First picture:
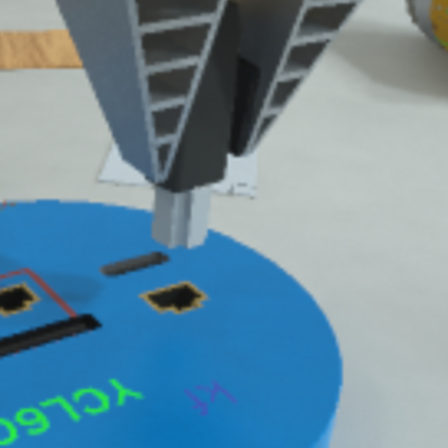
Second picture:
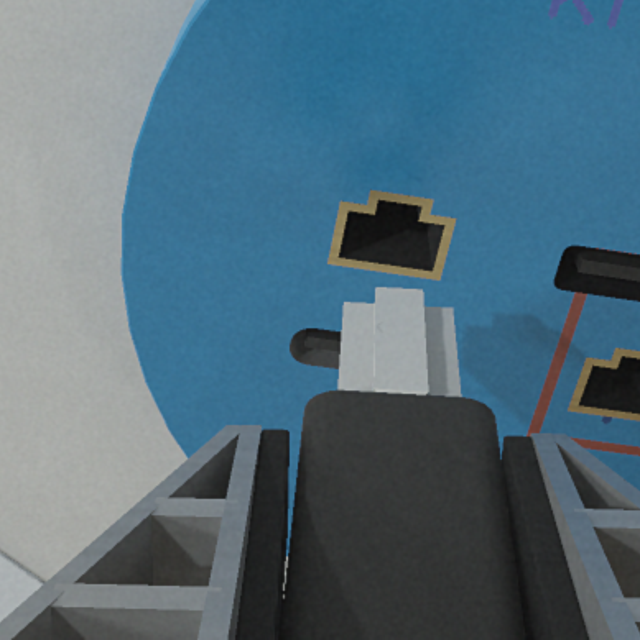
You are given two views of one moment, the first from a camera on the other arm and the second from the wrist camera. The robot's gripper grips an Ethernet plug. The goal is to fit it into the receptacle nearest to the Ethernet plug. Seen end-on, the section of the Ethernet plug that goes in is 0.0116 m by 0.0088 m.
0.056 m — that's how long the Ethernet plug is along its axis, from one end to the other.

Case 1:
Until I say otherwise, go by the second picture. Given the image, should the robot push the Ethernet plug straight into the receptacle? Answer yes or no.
No. Swing the Ethernet plug's tail end 2° to the right, pivoting on its tip. Roll it 8° clockwise, as seen from its tail end. Then slide it straight in.
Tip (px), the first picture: [179, 238]
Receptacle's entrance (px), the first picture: [174, 296]
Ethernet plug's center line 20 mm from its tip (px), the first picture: [186, 158]
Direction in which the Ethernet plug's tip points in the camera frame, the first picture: [-0.07, 0.82, 0.56]
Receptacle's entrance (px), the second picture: [391, 241]
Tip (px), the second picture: [396, 327]
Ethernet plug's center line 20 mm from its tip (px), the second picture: [398, 480]
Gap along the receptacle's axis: 16 mm
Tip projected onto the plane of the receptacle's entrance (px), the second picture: [390, 240]
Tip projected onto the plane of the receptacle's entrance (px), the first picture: [174, 296]

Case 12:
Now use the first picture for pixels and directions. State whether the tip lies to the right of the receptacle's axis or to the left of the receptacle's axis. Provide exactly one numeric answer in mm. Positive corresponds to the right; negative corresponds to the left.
0
